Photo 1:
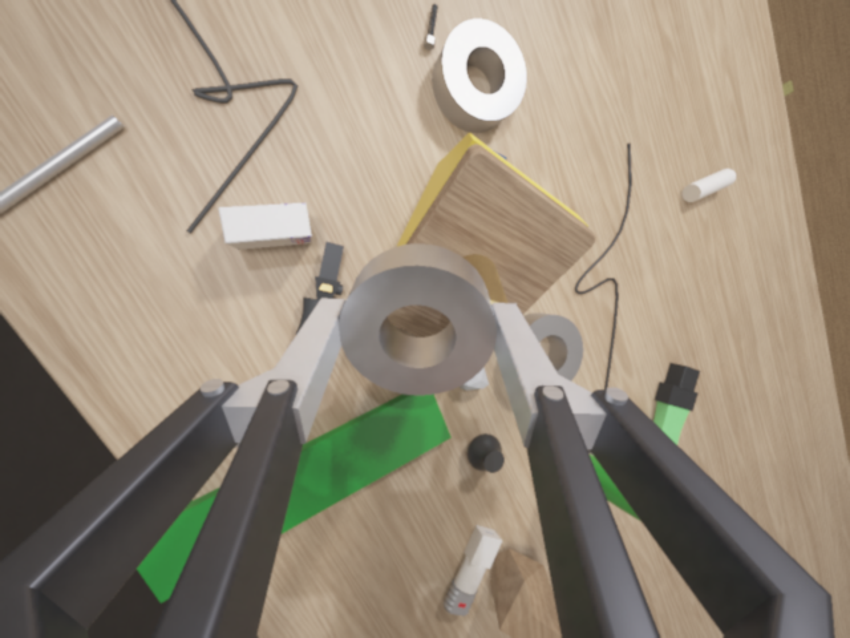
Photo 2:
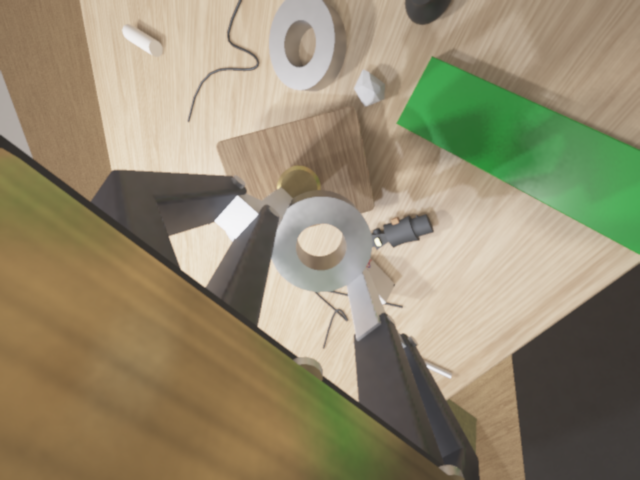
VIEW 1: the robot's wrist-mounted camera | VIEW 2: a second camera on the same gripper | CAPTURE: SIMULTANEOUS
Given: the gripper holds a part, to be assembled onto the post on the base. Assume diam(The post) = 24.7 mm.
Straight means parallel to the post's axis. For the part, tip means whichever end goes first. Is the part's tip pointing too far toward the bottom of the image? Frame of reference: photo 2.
No
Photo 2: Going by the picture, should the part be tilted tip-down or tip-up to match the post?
tip-down
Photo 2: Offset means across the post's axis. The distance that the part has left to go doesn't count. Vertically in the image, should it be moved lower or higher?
Higher
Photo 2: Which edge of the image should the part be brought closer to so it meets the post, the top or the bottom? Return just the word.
top
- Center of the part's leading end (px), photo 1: (419, 309)
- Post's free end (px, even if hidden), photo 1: (484, 327)
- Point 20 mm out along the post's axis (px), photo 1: (491, 361)
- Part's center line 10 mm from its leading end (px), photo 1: (418, 324)
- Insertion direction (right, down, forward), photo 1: [0.00, -0.60, 0.80]
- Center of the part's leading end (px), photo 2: (319, 235)
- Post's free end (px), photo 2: (299, 188)
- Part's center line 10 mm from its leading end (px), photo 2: (320, 241)
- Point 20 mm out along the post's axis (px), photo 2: (299, 192)
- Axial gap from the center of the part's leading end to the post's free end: 3.7 mm
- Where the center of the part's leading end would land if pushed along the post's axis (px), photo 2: (319, 233)
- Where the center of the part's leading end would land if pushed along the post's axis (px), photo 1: (419, 304)
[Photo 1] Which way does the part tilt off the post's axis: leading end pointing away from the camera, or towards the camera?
Away
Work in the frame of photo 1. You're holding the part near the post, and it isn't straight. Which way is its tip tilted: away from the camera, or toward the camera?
away
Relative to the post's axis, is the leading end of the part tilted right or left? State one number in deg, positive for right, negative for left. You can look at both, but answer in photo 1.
1
